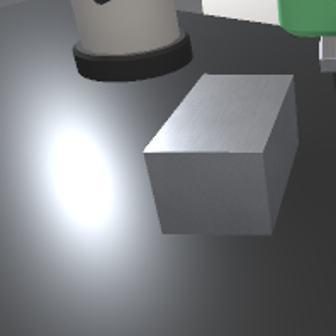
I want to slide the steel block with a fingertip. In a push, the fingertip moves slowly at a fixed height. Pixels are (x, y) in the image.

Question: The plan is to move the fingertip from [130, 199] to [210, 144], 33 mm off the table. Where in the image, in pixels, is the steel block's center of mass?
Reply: [234, 146]

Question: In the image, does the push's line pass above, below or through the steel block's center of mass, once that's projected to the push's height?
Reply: Through it

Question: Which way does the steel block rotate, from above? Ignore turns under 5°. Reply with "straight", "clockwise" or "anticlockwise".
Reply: straight
